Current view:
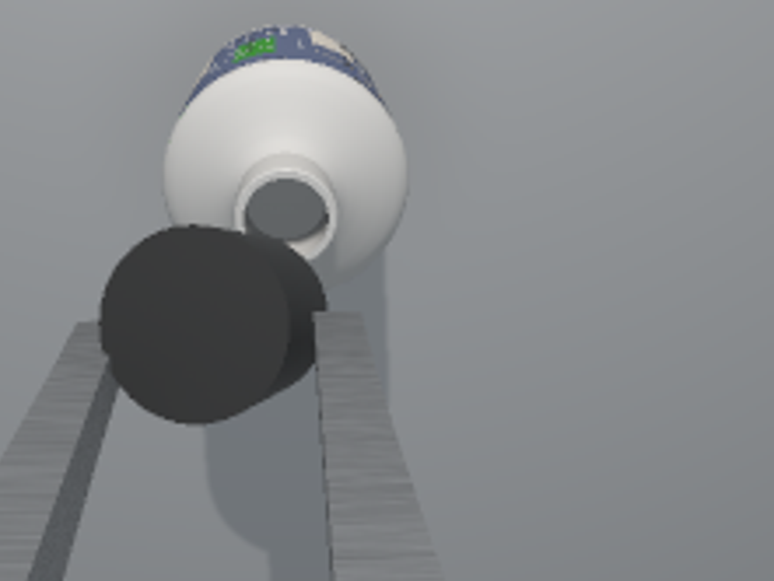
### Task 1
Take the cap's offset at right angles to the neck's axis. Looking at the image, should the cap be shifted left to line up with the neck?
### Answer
No
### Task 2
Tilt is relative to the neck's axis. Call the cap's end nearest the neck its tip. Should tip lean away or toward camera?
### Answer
toward
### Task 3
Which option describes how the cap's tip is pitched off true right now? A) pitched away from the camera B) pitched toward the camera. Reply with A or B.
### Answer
A
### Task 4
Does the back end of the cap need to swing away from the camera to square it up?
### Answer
Yes
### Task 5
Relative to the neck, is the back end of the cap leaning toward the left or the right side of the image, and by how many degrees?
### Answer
Toward the left side, 13 degrees
